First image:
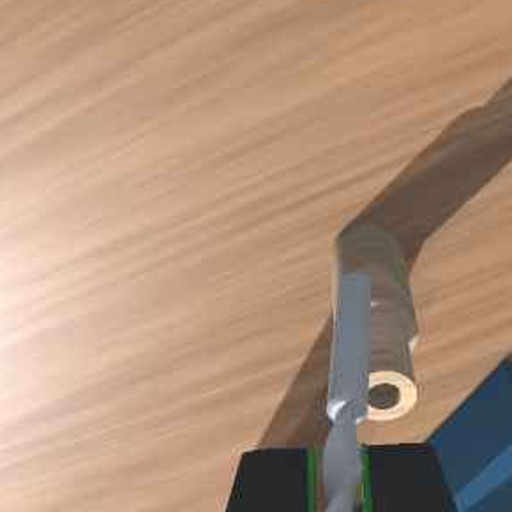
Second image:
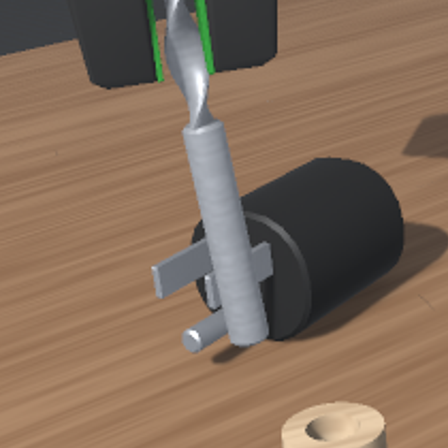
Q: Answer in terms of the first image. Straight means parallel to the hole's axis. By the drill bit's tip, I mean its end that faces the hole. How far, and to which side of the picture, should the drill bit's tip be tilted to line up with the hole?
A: 4° to the left
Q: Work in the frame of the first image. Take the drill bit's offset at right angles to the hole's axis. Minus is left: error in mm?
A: -2.7 mm
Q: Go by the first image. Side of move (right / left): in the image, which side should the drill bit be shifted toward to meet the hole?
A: Right
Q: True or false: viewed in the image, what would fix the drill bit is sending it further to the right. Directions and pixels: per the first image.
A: True
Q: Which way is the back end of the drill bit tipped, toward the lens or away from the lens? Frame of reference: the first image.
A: Toward the lens
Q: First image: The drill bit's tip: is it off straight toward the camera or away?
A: Away, by 2°.
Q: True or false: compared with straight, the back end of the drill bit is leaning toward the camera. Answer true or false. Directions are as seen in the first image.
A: true
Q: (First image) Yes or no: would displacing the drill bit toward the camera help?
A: No
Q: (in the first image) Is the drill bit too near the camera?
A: Yes
